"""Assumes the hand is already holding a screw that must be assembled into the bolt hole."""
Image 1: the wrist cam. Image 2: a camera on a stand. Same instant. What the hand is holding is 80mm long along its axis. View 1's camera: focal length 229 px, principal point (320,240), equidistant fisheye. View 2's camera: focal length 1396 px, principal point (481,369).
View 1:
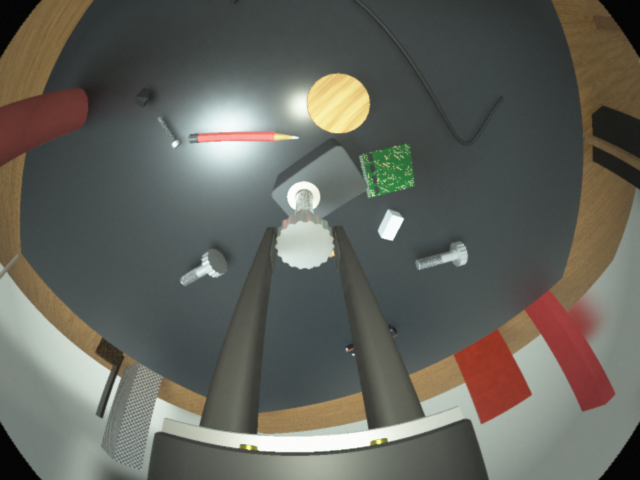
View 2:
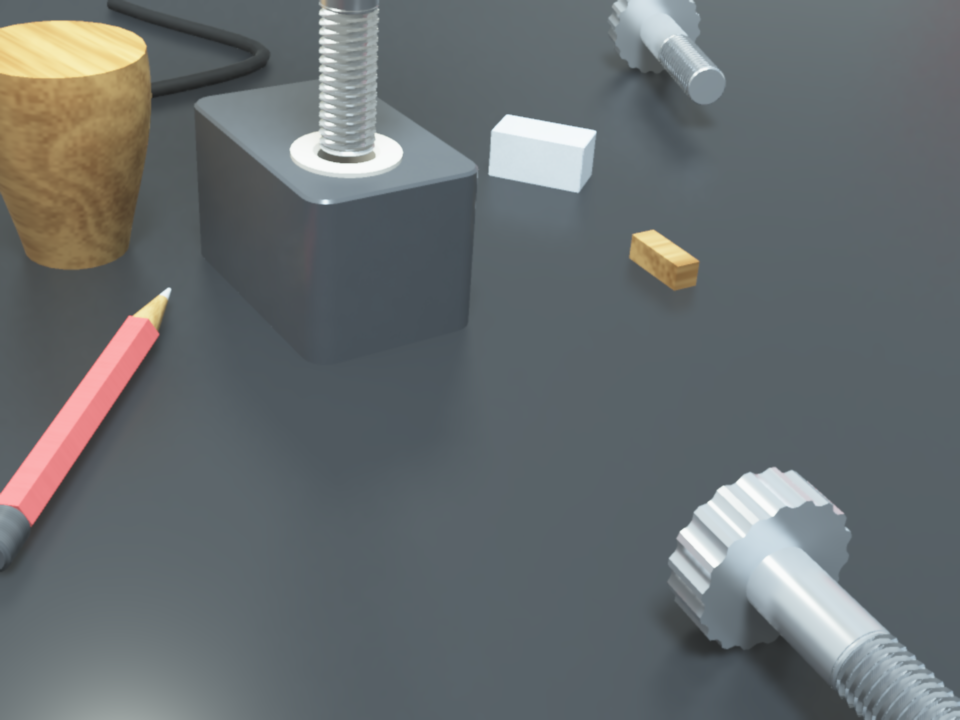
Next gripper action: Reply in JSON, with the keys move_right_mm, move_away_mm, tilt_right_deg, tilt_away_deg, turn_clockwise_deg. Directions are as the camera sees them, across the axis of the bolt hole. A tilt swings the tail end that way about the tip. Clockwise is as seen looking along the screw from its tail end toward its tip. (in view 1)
{"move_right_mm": -0.1, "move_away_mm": -0.2, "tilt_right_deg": 0, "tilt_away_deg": 0, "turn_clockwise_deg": 0}
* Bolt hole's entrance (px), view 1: (303,197)
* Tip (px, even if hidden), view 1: (303,197)
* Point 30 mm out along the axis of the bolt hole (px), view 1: (304,211)
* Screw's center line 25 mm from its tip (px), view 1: (304,209)
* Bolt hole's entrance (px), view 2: (346,150)
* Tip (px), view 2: (347,146)
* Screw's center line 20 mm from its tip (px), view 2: (348,77)
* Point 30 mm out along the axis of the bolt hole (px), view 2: (347,45)
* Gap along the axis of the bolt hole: 1.2 mm
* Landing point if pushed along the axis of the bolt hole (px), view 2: (347,150)
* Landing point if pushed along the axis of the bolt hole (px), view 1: (303,197)
